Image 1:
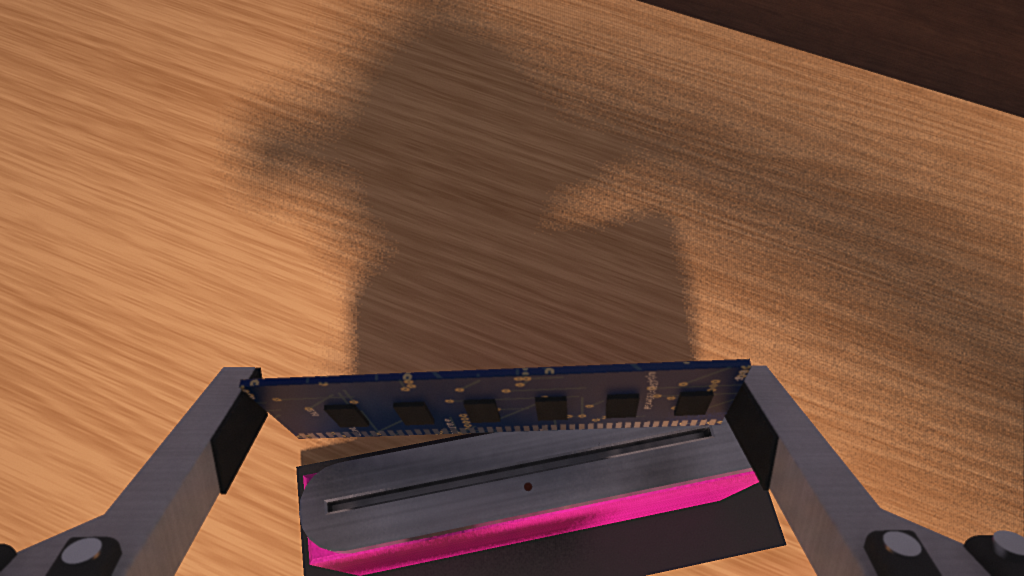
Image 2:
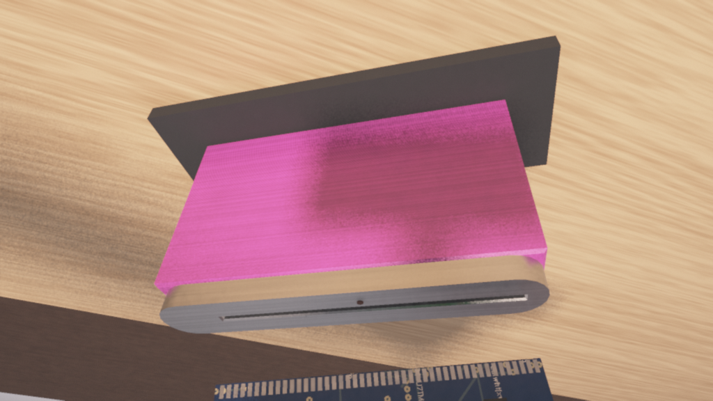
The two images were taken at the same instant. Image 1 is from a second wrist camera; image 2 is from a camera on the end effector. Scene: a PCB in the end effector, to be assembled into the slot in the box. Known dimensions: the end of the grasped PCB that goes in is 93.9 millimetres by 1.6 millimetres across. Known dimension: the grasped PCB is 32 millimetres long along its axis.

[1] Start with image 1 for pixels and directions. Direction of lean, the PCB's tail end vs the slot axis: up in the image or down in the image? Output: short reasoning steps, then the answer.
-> Leading end at [505, 428]
30 mm back along its center line: [489, 377]
If it were straight, that would be at [506, 391]
The difference has a component of 13.5 px up in the image
At about 5.24 px/mm, that's 13.5 / 5.24 = 2.6 mm
Its tail end leans asin(2.6 / 30) = 5° that way, so its leading end points down in the image
Answer: up
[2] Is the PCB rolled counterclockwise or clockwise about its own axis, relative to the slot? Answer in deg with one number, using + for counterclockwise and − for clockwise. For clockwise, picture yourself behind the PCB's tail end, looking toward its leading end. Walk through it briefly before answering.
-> Across its leading end, its midline runs from [309, 435] to [708, 421]
Matched to the slot, that would run from [308, 471] to [699, 386]
So it's rolled about 11° clockwise
Answer: -11
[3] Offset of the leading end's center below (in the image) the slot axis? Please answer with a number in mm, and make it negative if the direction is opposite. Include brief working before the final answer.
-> Leading end at [505, 428], slot at [524, 468]
Gap along the axis ≈ 16.8 mm
Pushed straight in, it lands at [504, 444]
Its miss has a component of 23.3 px up in the image
Scale that way ≈ 4.16 px/mm
Offset = 23.3 / 4.16 = 5.6 mm
Answer: -5.6
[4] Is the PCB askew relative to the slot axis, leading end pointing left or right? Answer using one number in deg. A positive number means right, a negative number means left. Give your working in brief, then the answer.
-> Leading end at [505, 428]
30 mm back along its center line: [489, 377]
If it were straight, that would be at [506, 391]
The difference has a component of 17.2 px left
At about 5.42 px/mm, that's 17.2 / 5.42 = 3.2 mm
Its tail end leans asin(3.2 / 30) = 6° that way, so its leading end points right
Answer: +6
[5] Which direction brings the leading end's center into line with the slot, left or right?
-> right
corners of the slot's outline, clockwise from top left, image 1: [333, 500], [703, 427], [706, 436], [334, 510]
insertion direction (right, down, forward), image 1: [-0.02, 0.41, 0.91]
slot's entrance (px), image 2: [363, 308]
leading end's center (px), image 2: [378, 371]
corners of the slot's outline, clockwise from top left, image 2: [225, 317], [519, 295], [519, 299], [228, 320]
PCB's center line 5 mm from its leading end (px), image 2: [380, 390]
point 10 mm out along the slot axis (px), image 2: [362, 340]
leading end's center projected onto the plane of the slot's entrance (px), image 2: [379, 317]
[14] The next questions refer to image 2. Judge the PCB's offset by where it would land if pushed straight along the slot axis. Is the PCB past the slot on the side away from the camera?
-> Yes
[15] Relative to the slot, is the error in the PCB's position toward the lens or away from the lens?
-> Away from the lens
